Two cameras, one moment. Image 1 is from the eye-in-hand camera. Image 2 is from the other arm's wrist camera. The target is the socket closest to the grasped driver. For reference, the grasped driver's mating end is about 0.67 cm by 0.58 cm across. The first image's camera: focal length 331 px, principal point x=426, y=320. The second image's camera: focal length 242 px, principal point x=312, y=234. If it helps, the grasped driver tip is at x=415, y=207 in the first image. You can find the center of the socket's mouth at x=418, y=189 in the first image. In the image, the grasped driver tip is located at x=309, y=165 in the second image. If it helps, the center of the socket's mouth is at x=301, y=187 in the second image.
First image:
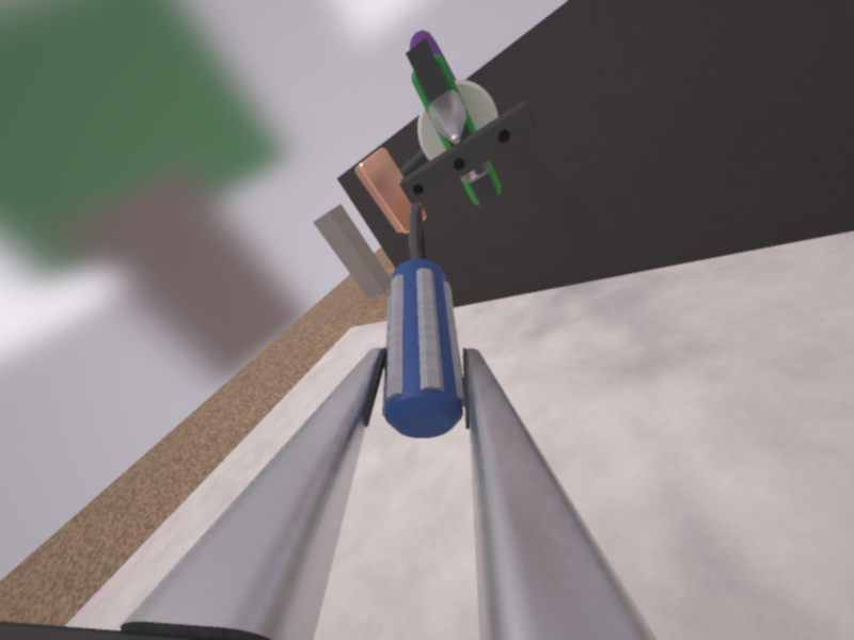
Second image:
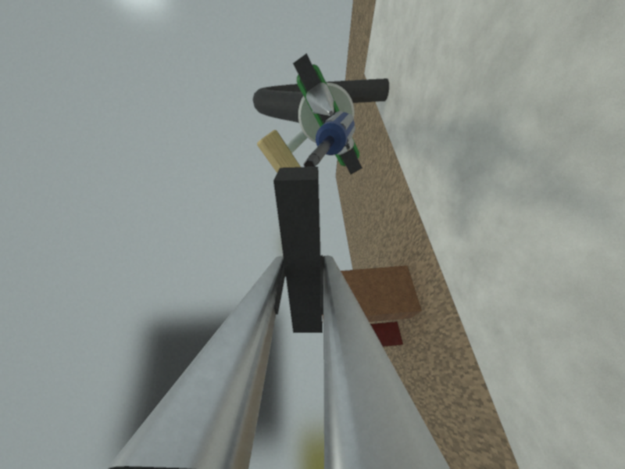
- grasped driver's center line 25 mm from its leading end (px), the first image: x=416, y=234
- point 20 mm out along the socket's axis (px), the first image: x=415, y=199
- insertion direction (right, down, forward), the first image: [0.05, -0.58, 0.81]
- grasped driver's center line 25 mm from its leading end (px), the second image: x=319, y=152
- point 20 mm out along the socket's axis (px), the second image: x=304, y=171
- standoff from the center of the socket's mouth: 30 mm
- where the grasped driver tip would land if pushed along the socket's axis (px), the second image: x=306, y=186
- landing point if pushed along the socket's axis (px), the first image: x=419, y=192

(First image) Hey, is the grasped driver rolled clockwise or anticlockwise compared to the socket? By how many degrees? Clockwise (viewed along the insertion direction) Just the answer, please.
21.2° clockwise

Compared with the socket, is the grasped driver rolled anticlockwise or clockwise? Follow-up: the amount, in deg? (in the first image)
21.2° clockwise

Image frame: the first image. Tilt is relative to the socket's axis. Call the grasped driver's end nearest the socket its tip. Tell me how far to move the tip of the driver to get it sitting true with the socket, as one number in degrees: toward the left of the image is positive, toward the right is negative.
-5.4°

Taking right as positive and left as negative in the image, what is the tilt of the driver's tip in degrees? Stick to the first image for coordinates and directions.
-5.4°

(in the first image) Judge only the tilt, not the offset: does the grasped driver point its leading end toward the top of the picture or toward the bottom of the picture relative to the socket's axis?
up

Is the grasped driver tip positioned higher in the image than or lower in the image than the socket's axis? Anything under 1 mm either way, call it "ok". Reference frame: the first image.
lower

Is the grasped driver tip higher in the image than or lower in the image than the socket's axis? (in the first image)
lower

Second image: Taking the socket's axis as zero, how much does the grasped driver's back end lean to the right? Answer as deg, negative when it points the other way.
+12.0

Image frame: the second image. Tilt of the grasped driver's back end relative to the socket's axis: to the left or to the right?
right
